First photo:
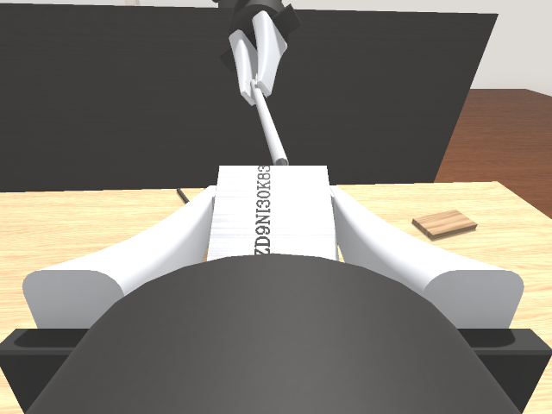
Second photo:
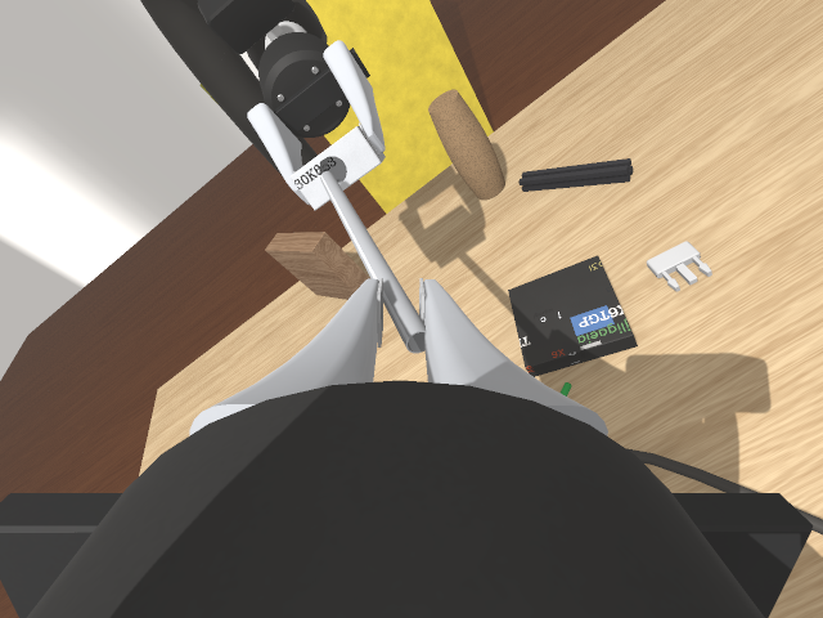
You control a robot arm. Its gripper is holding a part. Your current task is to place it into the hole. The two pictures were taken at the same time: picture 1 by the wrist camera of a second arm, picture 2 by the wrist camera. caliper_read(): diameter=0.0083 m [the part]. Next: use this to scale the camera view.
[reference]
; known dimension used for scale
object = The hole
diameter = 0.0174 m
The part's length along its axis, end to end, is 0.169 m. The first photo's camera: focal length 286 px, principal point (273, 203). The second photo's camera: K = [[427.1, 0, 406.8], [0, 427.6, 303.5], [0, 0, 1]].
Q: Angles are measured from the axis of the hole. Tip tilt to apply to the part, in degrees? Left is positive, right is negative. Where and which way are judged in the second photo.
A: -17°
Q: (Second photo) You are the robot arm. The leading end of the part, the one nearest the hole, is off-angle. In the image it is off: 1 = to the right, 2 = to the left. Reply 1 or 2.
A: 2
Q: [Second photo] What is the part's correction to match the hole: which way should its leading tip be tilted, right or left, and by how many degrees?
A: Right, 17 degrees
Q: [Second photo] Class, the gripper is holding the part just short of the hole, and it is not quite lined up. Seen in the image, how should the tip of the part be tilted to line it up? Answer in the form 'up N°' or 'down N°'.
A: down 11°
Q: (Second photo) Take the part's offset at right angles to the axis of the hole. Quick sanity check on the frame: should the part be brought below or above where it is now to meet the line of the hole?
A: Above
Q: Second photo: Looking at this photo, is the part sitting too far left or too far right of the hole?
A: It's sitting too far left.
